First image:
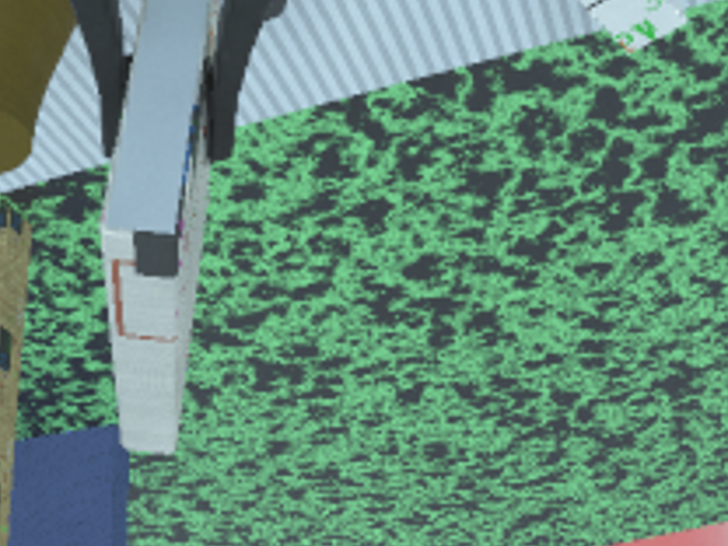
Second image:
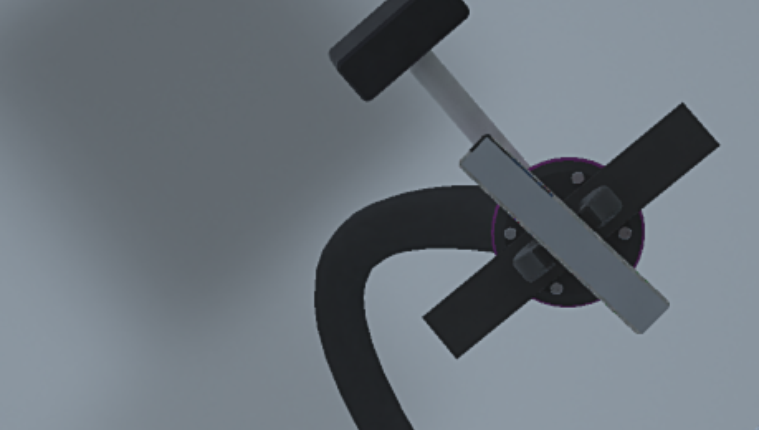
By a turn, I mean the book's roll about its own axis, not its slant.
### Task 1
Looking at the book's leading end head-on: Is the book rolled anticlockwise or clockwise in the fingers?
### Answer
Anticlockwise
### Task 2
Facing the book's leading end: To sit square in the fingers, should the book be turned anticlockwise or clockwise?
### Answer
Clockwise
